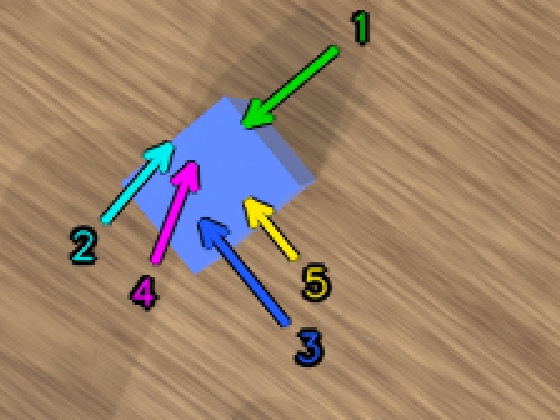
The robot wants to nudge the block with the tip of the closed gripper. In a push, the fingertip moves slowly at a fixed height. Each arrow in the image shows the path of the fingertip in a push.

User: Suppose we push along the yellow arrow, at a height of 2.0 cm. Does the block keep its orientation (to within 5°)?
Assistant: Yes.
